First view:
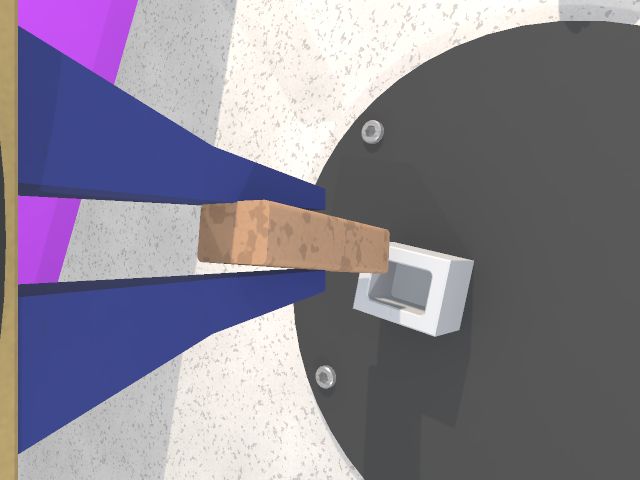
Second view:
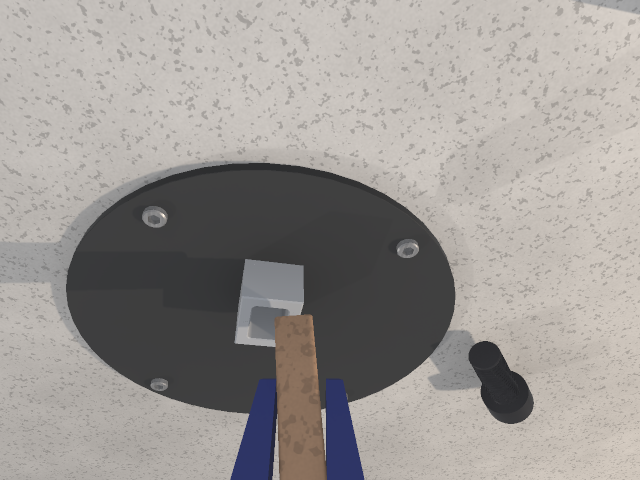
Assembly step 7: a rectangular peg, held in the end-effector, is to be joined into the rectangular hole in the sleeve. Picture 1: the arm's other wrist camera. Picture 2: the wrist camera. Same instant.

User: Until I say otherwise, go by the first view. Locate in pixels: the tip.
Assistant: (359, 250)
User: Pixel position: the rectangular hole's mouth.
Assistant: (397, 285)
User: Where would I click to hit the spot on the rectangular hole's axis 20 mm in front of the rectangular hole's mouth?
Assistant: (351, 289)
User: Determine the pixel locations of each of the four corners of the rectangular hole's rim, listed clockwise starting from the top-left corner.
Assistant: (374, 257), (432, 272), (423, 316), (366, 298)
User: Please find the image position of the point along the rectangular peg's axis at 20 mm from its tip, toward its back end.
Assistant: (311, 243)
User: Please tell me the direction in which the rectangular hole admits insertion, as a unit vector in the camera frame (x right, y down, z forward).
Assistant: [0.61, 0.04, 0.79]
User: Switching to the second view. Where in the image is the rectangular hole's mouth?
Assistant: (267, 324)
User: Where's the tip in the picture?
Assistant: (294, 331)
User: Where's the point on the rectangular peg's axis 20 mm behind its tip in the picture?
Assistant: (298, 398)
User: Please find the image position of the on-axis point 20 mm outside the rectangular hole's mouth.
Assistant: (264, 384)
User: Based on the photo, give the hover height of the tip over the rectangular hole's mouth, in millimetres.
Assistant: 7.3 mm
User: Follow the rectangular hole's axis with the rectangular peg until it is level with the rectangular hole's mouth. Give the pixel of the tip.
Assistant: (294, 310)
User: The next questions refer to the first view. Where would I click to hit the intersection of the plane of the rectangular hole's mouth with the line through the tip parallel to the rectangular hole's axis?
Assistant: (375, 251)
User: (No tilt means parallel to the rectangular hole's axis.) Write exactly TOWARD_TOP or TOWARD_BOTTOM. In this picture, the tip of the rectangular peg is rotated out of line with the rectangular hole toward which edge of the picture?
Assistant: TOWARD_BOTTOM
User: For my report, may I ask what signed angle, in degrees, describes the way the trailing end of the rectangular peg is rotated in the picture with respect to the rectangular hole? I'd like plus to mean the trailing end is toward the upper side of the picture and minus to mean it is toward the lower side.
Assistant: +3°
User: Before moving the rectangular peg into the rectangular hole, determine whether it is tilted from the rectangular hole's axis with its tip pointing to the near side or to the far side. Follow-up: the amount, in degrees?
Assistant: Far side, 4 deg
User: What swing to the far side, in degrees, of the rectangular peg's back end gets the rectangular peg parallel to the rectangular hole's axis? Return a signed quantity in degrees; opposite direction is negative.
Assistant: 4
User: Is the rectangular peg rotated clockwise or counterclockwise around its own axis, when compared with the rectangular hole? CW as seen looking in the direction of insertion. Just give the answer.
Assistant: Counterclockwise
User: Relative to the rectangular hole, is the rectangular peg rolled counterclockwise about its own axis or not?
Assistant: Yes
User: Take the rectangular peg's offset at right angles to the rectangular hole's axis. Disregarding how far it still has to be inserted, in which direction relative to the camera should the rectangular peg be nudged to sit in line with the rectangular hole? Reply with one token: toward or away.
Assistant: toward
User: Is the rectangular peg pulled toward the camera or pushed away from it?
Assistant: pushed
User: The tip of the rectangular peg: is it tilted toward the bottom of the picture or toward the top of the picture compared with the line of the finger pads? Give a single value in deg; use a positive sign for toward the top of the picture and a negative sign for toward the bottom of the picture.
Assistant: -5
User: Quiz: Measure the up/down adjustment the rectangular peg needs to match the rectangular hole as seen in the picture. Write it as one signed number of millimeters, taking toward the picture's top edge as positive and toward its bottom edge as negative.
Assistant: -8.4 mm
